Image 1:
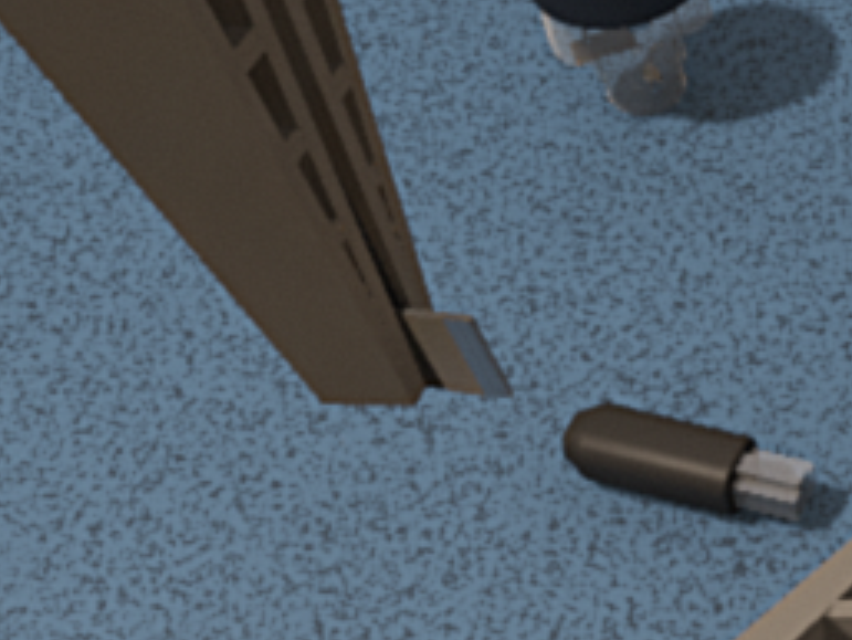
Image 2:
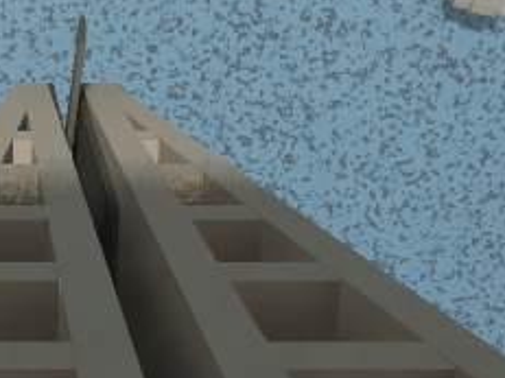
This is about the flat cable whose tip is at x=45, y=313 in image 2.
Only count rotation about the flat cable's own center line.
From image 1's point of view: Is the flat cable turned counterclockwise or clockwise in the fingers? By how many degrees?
5° counterclockwise
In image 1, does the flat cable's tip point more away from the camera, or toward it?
toward
